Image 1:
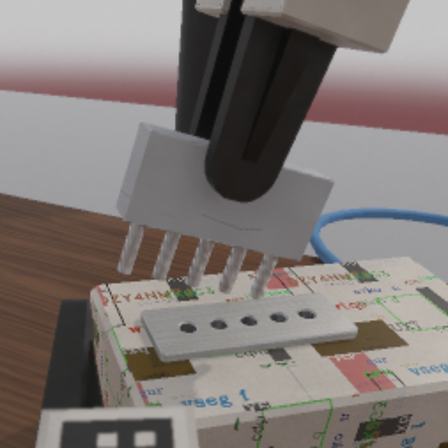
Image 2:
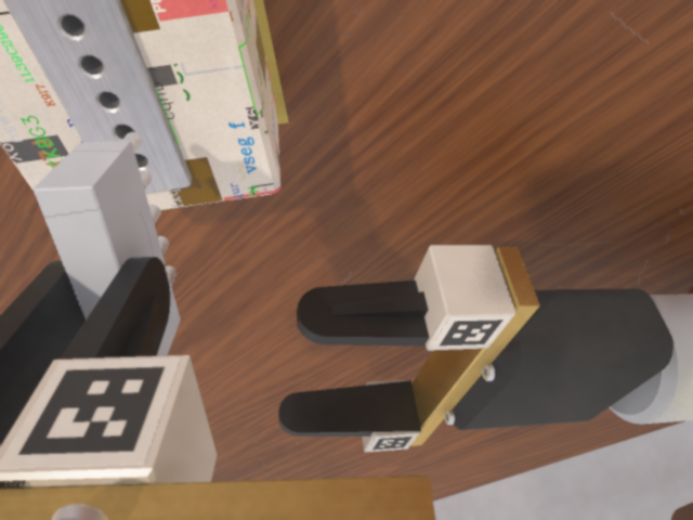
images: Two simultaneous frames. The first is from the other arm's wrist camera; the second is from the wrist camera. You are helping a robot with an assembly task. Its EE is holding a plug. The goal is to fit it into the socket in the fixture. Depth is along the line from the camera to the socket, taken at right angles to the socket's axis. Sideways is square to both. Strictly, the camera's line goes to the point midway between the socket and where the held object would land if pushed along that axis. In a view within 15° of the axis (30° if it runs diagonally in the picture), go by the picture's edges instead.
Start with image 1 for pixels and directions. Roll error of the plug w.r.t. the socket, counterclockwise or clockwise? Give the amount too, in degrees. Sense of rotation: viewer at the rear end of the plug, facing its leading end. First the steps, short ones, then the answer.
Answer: Across its leading end, its midline runs from [117, 269] to [260, 298]
Matched to the socket, that would run from [118, 271] to [258, 295]
So it's rolled about 4° clockwise
Answer: clockwise, 4°

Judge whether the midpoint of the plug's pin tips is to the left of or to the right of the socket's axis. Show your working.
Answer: Leading end at [191, 284], socket at [248, 319]
Gap along the axis ≈ 14.6 mm
Pushed straight in, it lands at [185, 338]
Its miss has a component of 60.0 px left
Scale that way ≈ 4.18 px/mm
Offset = 60.0 / 4.18 = 14.4 mm
Answer: left

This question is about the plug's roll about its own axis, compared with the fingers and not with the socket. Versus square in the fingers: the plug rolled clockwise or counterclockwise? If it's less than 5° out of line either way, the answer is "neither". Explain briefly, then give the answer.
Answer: Across its leading end, its midline runs from [117, 269] to [260, 298]
Square in the fingers, that would run from [117, 269] to [260, 298]
So it's rolled about 0°
Answer: neither

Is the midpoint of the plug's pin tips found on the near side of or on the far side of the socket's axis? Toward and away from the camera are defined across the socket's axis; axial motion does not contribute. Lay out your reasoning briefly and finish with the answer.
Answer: Image 1: leading end at [191, 284], socket at [248, 319]
Image 2: leading end at [153, 210], socket at [108, 102]
Let g be the gap along the axis, d the offset away from image 1's camera, and s the offset to the right in image 1
s ≈ -14.3 mm
In image 1 it looks 5.5 mm out along the axis: 0.85 g + 0.53 d + 0.03 s = 5.5
In image 2 it looks 14.3 mm across the axis (right is positive): -0.99 d - 0.17 s = 14.3
Solving: g = 14.5 mm, d = -12.0 mm
Answer: near side

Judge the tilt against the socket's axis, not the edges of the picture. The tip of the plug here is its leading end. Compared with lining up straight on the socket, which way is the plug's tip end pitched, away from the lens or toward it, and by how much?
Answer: Toward the lens, 11°
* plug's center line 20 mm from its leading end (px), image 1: [222, 199]
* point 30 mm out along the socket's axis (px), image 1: [269, 207]
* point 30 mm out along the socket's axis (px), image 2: [78, 200]
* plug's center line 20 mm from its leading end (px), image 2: [122, 263]
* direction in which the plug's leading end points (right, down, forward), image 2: [-0.01, -0.56, 0.83]
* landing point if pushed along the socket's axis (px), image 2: [161, 167]

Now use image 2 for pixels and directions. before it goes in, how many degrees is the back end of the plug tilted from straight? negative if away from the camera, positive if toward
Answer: +11°

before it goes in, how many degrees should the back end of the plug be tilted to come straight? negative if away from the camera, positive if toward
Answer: -11°
